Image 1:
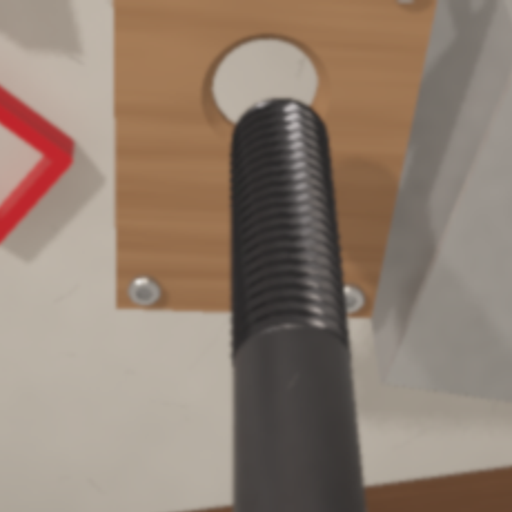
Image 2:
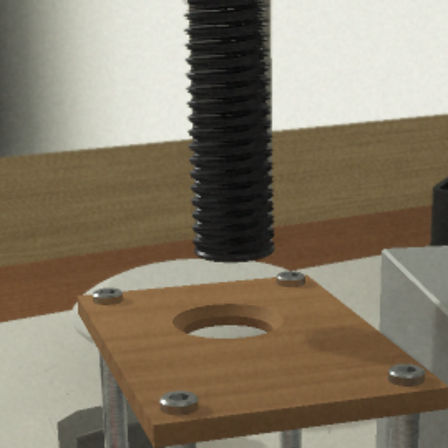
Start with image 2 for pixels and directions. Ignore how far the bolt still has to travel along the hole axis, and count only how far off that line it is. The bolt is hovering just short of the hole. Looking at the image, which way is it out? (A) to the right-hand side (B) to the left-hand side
A
